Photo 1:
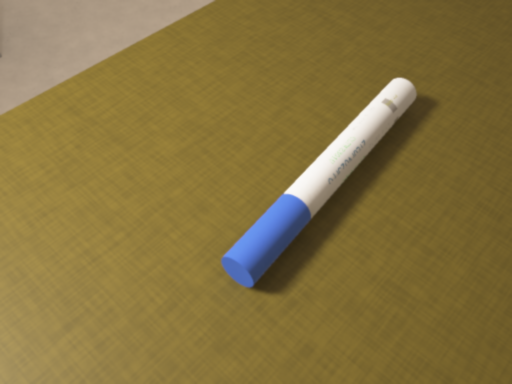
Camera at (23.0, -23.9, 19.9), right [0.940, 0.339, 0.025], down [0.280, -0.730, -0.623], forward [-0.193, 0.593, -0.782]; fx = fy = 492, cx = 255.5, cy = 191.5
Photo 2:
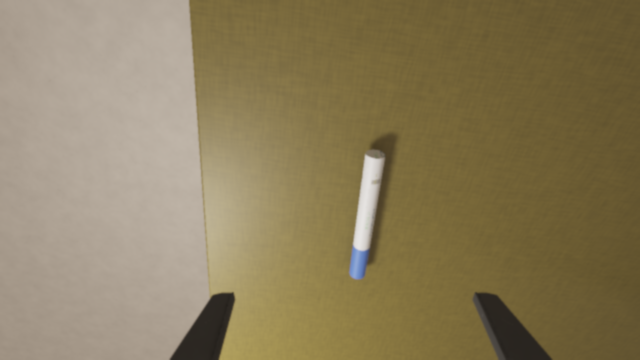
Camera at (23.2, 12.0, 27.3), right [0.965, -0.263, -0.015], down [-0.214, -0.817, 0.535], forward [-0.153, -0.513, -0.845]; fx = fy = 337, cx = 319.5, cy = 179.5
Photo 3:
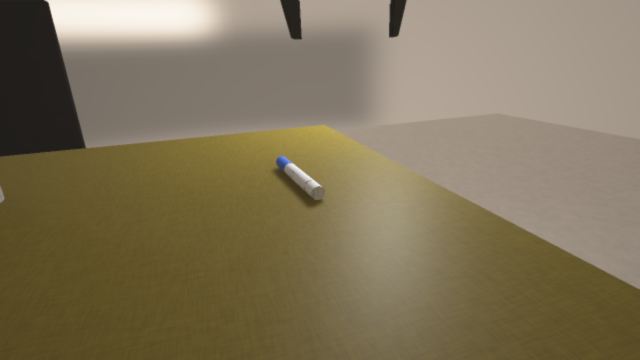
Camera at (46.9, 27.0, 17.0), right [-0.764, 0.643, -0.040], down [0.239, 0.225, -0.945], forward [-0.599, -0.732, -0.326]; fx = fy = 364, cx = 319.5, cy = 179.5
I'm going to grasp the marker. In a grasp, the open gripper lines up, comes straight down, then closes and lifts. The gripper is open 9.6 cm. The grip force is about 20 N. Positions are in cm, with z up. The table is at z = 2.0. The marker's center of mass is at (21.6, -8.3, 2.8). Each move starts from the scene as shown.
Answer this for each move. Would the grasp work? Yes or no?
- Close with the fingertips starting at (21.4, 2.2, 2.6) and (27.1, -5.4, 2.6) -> No
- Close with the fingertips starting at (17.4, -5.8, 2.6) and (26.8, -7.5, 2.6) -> Yes
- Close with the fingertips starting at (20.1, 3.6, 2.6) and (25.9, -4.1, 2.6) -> No
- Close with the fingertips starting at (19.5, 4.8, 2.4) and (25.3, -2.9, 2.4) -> No
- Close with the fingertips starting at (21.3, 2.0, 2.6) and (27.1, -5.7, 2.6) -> No
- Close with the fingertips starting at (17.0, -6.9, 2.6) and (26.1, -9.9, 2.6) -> Yes
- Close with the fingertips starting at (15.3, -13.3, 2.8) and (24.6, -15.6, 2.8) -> Yes
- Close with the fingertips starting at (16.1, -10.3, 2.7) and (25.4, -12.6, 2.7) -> Yes
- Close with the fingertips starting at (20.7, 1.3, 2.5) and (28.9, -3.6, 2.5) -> No
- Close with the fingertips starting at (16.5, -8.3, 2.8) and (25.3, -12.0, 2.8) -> Yes
